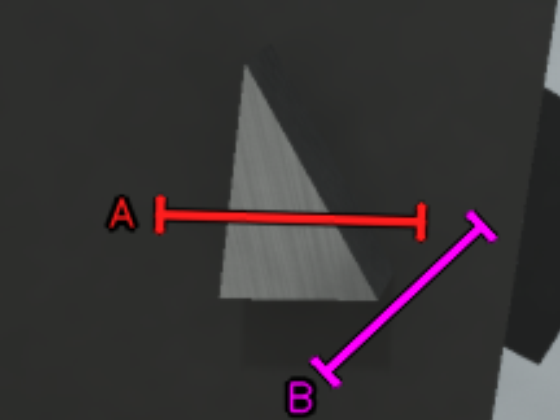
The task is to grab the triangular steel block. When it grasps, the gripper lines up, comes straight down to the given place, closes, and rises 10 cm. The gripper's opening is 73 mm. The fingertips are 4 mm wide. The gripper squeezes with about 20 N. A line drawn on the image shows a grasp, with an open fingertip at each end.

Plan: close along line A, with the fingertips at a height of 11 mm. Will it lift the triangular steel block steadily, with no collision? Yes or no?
Yes
